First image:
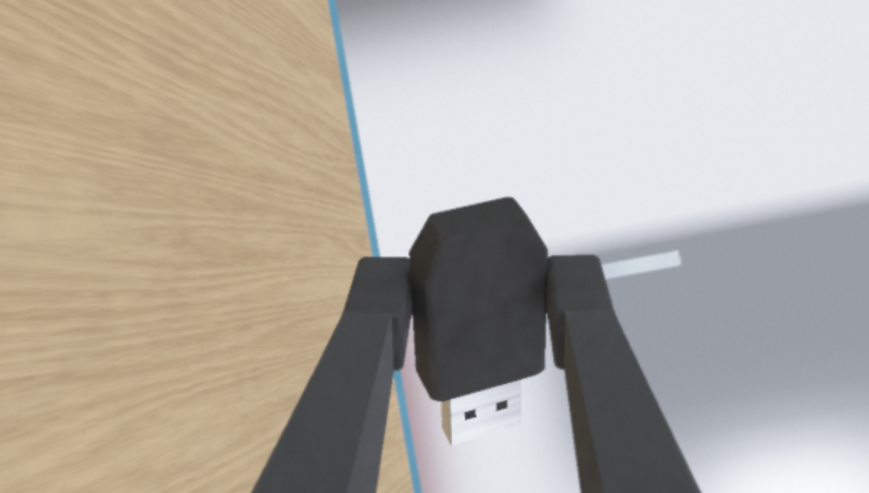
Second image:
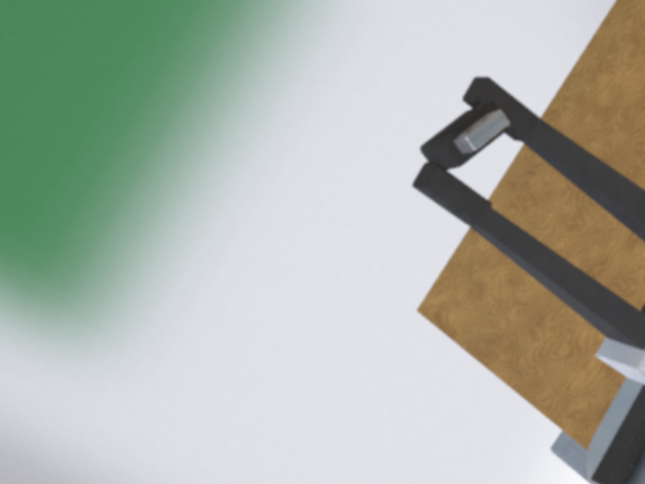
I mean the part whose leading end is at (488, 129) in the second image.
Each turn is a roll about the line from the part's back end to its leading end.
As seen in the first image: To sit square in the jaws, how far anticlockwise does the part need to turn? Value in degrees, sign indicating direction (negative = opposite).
-22

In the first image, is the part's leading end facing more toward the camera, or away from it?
Away

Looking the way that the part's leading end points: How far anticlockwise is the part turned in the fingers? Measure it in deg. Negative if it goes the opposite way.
+22

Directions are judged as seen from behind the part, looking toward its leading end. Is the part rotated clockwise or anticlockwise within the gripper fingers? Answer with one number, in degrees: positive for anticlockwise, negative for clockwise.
+22
